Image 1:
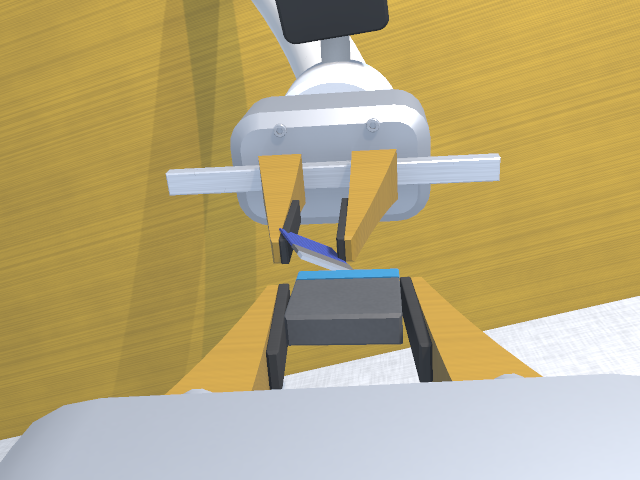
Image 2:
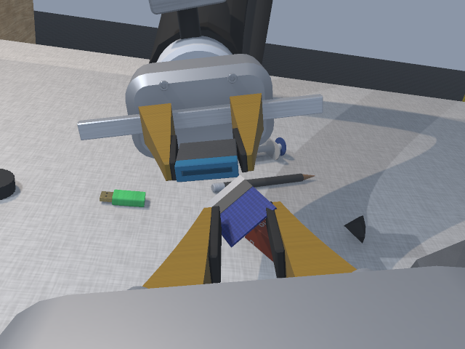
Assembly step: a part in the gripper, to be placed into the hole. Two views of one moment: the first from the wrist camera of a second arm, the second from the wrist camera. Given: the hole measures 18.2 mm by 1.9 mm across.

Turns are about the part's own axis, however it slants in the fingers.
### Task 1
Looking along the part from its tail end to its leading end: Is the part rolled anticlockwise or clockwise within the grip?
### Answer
anticlockwise
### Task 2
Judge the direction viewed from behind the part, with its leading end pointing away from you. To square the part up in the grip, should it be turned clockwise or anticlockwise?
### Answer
clockwise
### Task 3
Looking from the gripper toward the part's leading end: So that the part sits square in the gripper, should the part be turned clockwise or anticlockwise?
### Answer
clockwise
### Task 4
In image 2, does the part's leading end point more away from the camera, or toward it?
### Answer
away
